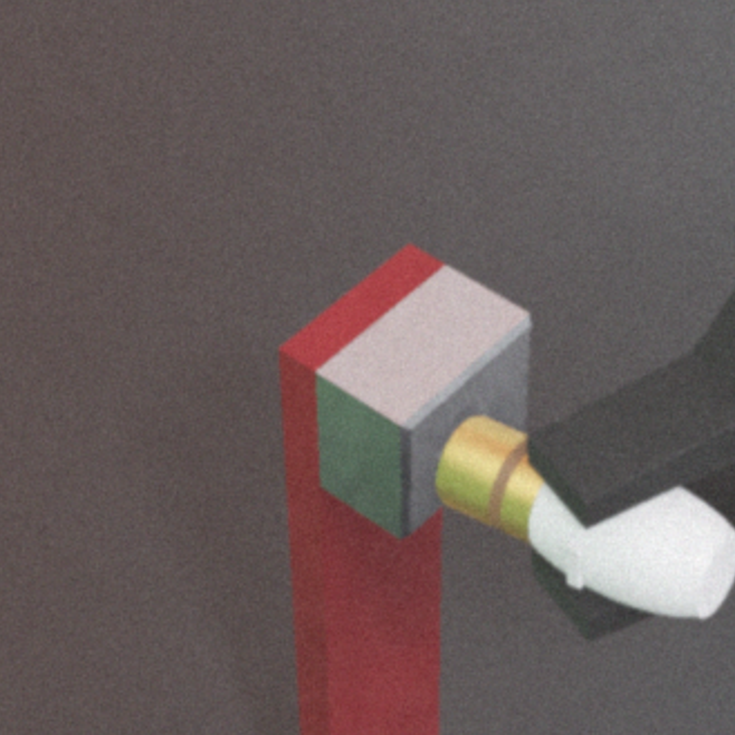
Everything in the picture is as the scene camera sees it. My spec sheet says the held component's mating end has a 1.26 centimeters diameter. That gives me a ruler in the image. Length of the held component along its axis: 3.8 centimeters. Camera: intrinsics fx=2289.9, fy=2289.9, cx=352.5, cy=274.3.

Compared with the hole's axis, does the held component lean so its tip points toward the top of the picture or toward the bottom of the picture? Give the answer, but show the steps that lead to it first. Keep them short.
Tip at (461,458)
30 mm back along its center line: (660,549)
If it were straight, that would be at (647,576)
The difference has a component of 29.8 px toward the top of the picture
At about 8.01 px/mm, that's 29.8 / 8.01 = 3.7 mm
Its tail end leans asin(3.7 / 30) = 7° that way, so its tip points toward the bottom of the picture
=> down
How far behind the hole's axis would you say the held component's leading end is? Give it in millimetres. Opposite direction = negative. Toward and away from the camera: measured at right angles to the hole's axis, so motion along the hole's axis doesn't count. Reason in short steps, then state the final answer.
Tip at (461,458), hole at (461,439)
Gap along the axis ≈ 28.5 mm
Pushed straight in, it lands at (301,357)
Its miss has a component of 177.2 px toward the viewer
Scale that way ≈ 3.03 px/mm
Offset = 177.2 / 3.03 = 58.5 mm
=> -58.5
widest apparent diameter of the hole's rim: 84 px
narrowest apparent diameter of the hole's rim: 35 px
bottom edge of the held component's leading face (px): (442,500)
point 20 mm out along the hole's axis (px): (560,501)
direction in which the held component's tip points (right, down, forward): [-0.80, -0.33, 0.49]
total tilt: 7 deg
